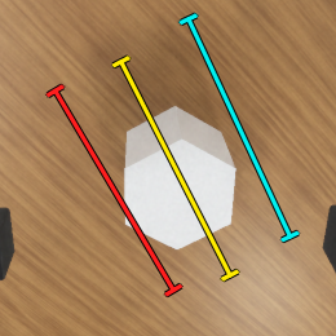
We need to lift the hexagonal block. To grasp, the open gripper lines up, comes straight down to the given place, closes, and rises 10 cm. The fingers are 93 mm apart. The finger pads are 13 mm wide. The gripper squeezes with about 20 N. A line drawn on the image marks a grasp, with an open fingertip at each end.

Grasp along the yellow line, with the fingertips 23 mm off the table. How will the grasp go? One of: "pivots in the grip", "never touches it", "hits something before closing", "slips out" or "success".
success
